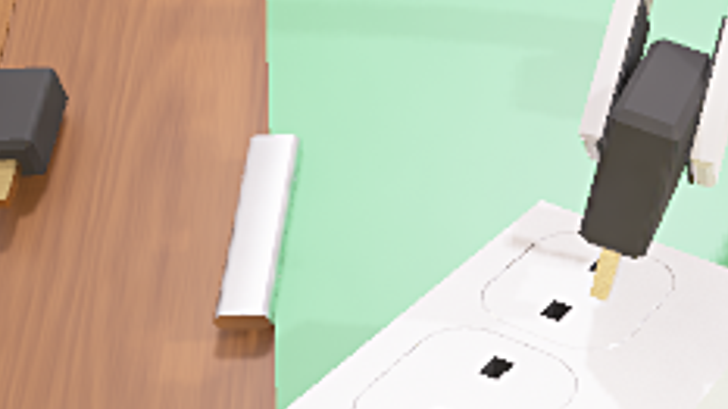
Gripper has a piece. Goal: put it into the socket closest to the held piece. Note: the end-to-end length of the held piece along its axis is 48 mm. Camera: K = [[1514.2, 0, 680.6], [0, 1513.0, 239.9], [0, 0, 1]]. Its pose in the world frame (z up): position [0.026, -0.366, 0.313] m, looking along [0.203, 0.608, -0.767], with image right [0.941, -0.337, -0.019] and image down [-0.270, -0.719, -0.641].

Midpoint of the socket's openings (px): (580, 288)
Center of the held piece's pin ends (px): (614, 265)
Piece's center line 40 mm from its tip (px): (658, 112)
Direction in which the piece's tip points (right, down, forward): [-0.25, 0.79, 0.55]
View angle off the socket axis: 57°
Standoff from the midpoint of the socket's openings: 7.8 mm
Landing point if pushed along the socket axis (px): (610, 295)
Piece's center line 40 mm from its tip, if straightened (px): (636, 102)

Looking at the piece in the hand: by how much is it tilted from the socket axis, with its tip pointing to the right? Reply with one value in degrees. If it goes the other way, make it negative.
-7

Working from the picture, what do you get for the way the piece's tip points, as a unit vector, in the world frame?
[-0.34, -0.15, -0.93]

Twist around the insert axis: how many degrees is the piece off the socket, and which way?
13°, counterclockwise

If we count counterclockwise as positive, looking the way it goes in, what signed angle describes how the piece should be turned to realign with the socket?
-13°

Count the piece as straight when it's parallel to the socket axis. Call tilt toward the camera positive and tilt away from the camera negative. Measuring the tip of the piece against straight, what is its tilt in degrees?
-3°

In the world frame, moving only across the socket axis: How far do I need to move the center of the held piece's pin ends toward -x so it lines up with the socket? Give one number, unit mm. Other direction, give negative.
5.7

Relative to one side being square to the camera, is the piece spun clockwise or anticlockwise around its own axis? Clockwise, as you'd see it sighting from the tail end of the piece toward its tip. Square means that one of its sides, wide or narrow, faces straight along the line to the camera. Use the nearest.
Clockwise

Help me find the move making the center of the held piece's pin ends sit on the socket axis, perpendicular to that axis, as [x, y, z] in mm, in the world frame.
[-5.7, 3.7, 0.5]
